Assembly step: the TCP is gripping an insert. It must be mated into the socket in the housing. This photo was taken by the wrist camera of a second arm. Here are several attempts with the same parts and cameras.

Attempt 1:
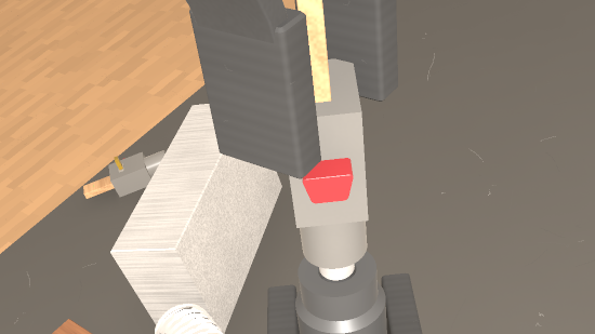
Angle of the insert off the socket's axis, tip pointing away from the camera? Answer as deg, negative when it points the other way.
0
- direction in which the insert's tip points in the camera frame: [0.08, 0.71, 0.70]

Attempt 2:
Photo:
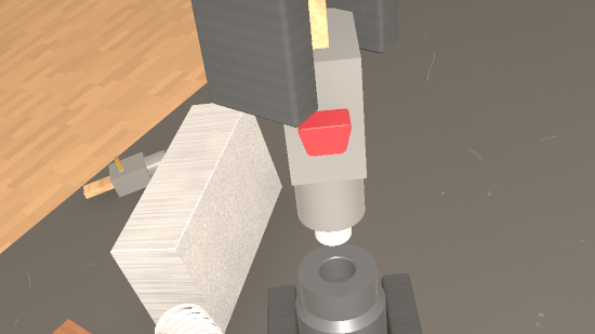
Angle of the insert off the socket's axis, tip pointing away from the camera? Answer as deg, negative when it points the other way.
0
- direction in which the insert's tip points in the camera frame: [0.07, 0.71, 0.70]

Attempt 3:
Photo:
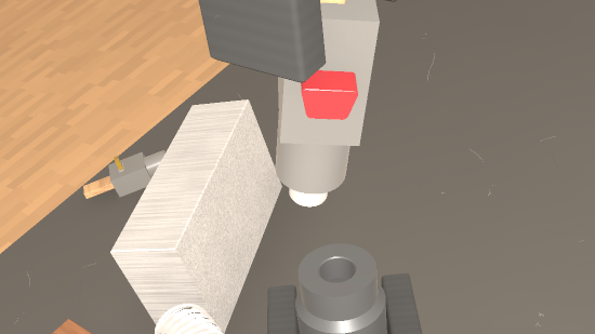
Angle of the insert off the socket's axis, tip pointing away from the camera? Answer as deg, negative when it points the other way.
6
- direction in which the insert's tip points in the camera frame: [-0.10, 0.64, 0.76]

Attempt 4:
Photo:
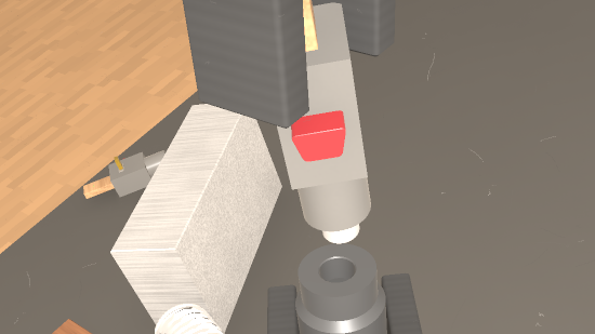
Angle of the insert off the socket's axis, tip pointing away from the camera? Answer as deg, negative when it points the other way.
2
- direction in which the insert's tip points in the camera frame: [0.15, 0.67, 0.73]

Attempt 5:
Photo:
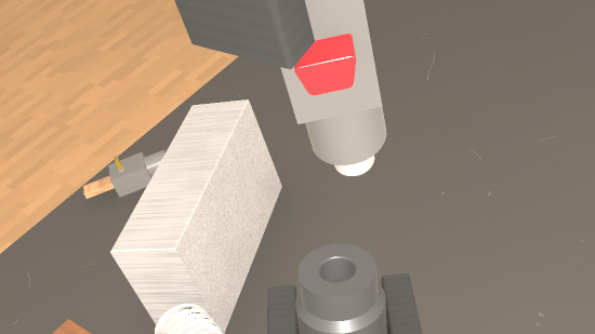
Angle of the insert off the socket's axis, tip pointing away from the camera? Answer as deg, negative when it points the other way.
10
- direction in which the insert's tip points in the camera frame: [0.19, 0.56, 0.81]

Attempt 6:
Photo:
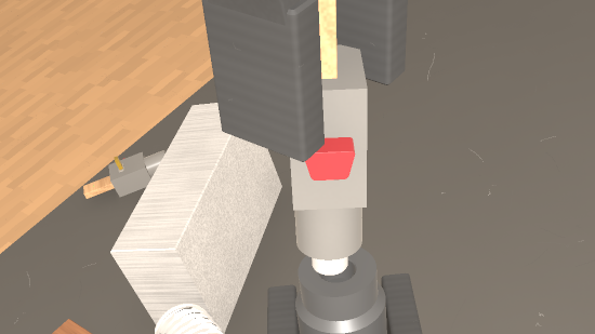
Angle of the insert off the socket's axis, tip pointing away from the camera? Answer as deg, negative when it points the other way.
-5
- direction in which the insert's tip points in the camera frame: [0.02, 0.77, 0.64]
